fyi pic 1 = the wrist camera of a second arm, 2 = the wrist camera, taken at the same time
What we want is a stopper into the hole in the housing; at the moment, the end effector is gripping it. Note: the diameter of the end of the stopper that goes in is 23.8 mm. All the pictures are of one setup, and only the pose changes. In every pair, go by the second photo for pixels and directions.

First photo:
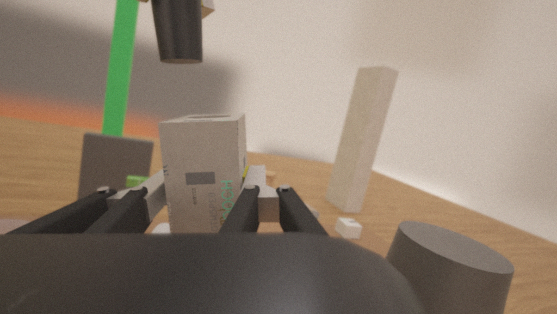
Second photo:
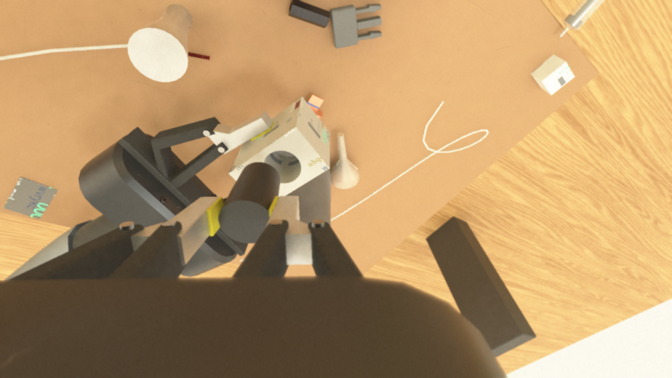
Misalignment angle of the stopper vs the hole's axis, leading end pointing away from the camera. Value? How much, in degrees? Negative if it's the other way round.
0
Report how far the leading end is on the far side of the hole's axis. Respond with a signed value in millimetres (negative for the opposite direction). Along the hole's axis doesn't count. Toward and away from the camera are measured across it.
-6.6
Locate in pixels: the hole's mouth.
[282, 167]

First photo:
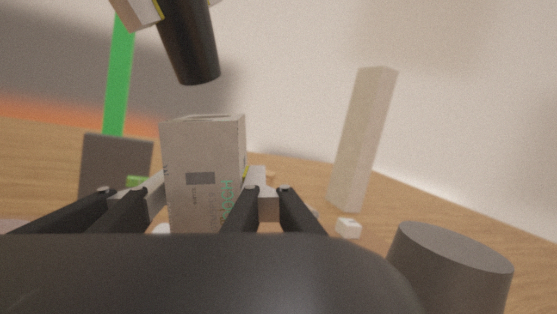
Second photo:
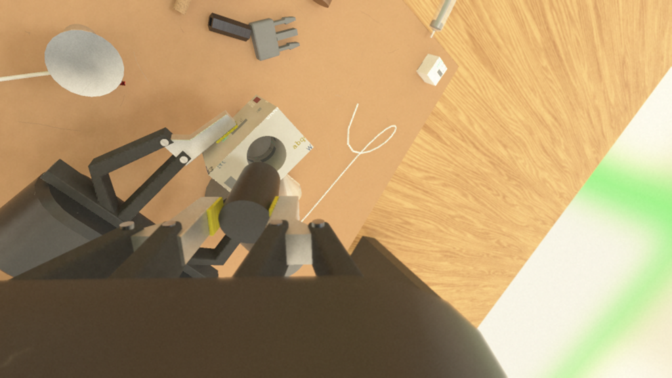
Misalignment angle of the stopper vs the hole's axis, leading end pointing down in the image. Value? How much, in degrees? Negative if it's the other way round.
-10
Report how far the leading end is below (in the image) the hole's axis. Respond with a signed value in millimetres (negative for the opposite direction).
6.3
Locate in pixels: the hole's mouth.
[267, 155]
